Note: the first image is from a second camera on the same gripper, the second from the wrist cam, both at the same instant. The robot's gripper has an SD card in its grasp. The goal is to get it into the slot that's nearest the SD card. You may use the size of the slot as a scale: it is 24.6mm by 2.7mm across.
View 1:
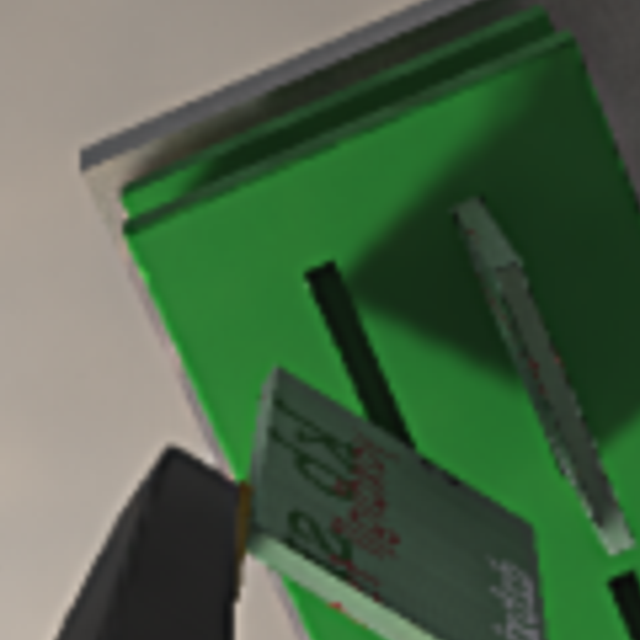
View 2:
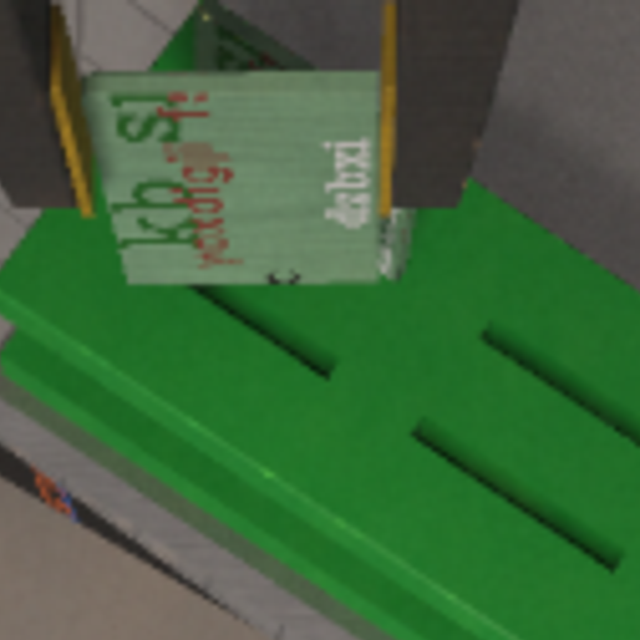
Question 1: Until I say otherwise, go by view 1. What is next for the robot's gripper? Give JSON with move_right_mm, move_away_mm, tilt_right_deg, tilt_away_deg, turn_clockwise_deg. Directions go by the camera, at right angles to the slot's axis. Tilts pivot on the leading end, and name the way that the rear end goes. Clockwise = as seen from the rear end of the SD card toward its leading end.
{"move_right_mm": -0.1, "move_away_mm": -2.4, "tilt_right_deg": 7, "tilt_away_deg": 0, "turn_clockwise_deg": 34}
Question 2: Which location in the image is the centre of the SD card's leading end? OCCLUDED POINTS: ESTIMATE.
x=399, y=455
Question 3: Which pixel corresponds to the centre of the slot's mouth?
x=377, y=401
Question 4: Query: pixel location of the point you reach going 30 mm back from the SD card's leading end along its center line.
x=398, y=617
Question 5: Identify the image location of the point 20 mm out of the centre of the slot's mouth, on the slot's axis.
x=408, y=483
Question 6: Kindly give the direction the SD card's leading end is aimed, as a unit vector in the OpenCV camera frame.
[0.01, -0.33, 0.94]
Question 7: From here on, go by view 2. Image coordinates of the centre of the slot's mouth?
x=232, y=301
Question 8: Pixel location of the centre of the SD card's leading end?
x=253, y=273
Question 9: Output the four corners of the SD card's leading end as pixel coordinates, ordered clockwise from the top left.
x=128, y=263, x=377, y=262, x=377, y=283, x=128, y=285
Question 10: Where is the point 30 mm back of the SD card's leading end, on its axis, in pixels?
x=231, y=97
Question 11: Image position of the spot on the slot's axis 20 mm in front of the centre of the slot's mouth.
x=234, y=176
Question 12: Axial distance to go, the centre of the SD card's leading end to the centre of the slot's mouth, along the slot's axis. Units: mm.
7 mm
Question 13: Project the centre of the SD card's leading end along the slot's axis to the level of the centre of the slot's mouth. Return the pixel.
x=251, y=314
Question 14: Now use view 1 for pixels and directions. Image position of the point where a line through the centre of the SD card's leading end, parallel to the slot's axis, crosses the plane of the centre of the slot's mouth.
x=388, y=427
